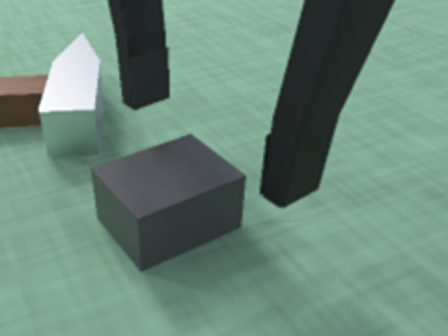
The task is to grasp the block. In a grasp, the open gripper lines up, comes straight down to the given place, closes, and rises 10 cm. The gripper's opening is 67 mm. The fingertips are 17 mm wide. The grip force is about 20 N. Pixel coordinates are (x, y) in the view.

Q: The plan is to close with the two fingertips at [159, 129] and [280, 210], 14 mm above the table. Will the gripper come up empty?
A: No.
